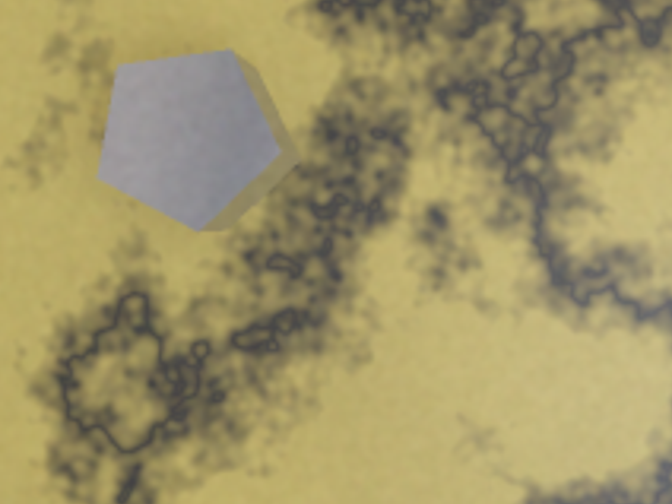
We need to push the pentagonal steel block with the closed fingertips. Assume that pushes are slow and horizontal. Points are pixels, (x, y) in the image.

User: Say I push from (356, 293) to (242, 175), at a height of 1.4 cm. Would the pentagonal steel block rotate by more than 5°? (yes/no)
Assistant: no
